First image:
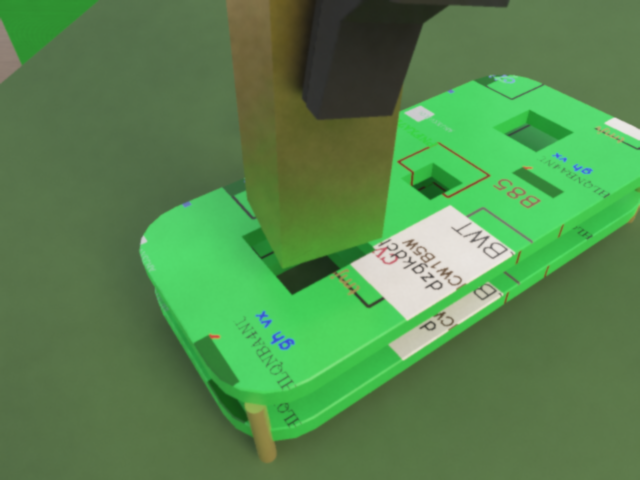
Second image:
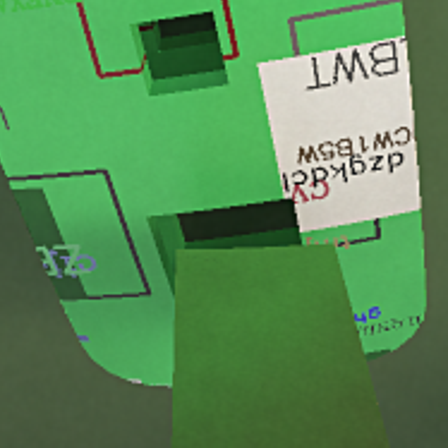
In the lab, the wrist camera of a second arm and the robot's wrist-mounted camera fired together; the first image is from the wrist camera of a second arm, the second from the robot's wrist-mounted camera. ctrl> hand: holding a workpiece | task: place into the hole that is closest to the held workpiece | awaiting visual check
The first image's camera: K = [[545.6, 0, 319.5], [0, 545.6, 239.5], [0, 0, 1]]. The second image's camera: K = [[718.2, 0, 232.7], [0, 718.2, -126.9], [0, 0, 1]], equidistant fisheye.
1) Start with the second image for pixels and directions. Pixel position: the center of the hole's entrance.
(232, 259)
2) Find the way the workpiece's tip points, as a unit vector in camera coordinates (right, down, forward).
[-0.05, -0.18, 0.98]
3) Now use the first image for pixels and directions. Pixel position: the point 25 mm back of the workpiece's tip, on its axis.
(313, 143)
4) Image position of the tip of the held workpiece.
(312, 218)
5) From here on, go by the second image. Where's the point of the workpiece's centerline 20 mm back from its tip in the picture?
(263, 379)
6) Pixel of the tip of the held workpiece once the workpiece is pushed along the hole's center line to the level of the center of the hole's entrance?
(253, 257)
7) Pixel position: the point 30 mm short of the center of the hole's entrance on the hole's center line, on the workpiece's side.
(232, 371)
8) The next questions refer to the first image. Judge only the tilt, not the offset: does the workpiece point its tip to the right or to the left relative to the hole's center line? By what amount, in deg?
3° left
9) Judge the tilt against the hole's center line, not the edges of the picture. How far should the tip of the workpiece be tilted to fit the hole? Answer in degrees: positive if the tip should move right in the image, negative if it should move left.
+3°
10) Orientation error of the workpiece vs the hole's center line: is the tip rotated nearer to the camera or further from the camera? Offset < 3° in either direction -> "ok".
ok
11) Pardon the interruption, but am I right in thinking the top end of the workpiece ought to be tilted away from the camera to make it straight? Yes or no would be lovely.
Yes
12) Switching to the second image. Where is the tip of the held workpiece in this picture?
(254, 302)
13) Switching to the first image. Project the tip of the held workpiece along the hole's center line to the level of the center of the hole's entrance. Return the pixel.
(314, 251)
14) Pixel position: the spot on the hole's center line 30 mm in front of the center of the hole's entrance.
(300, 160)
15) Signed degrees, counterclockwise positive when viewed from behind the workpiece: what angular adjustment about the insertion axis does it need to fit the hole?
+11
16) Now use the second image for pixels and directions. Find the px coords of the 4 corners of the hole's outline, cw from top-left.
(146, 216), (293, 197), (312, 295), (179, 312)
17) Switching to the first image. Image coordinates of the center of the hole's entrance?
(307, 243)
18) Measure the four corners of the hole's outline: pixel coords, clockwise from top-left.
(241, 236), (320, 199), (376, 249), (291, 295)
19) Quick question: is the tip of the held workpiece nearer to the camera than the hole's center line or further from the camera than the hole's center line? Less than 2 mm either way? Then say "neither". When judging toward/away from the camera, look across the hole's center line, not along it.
Nearer
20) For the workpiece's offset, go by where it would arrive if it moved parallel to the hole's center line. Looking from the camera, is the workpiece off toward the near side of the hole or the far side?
Near side
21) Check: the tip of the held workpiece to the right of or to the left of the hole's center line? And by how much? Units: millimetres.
2.0 mm right
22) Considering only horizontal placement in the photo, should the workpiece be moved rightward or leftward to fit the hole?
It should be moved leftward.
